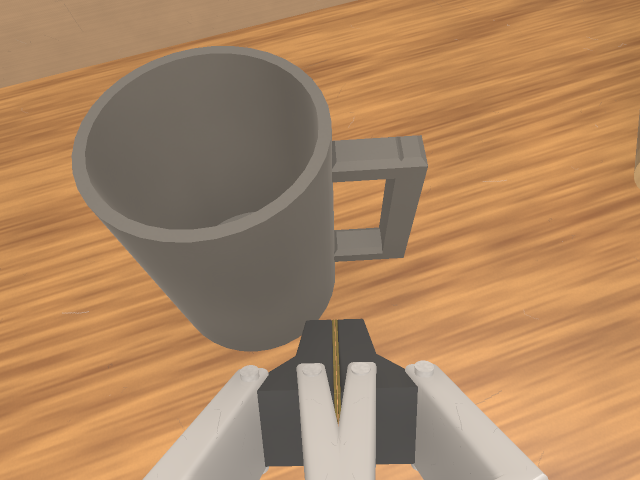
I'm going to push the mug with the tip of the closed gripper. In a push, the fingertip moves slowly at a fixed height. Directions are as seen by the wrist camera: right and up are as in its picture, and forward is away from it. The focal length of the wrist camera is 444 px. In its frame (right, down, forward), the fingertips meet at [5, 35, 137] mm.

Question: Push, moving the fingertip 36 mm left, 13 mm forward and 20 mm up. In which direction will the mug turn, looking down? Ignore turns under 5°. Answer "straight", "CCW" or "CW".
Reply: CW
